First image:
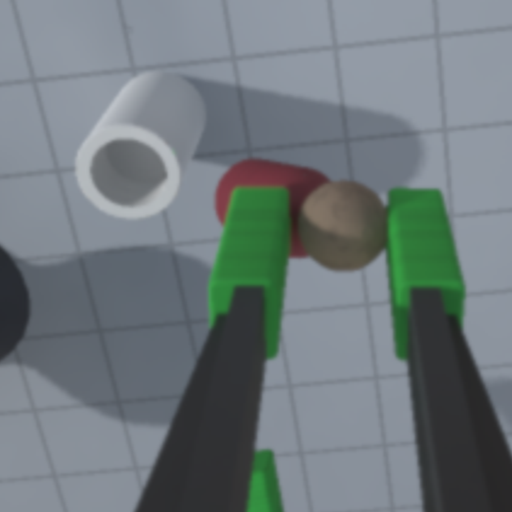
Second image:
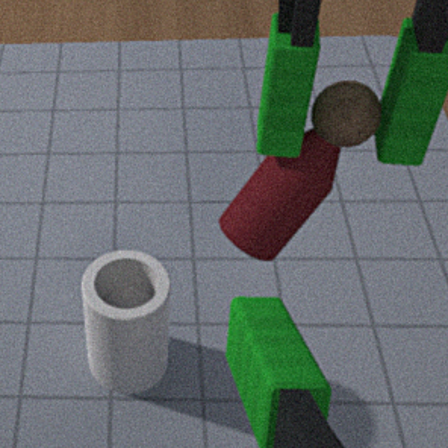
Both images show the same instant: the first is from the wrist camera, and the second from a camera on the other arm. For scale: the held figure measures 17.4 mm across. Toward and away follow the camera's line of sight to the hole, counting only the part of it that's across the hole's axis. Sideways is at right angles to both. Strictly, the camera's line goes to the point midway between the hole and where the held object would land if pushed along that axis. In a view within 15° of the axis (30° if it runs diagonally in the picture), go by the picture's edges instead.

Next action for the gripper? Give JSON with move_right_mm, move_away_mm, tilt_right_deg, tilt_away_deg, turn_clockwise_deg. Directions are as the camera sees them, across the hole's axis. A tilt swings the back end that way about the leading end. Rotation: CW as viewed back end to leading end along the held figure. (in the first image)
{"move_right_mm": -27.4, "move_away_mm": 14.7, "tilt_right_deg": -20, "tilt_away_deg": 29, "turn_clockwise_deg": 0}
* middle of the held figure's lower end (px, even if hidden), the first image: [252, 198]
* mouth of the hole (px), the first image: [128, 173]
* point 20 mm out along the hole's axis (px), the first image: [106, 214]
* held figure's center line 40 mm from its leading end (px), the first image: [344, 225]
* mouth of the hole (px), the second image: [126, 282]
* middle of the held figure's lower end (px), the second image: [246, 238]
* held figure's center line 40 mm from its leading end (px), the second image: [346, 113]
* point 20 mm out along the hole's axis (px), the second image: [125, 234]
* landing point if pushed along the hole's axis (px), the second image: [239, 284]
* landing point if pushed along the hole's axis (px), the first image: [260, 161]
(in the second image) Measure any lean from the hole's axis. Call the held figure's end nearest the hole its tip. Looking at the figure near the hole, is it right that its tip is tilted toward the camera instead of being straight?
Yes
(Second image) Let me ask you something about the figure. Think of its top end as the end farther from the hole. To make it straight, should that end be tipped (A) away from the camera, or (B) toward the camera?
B
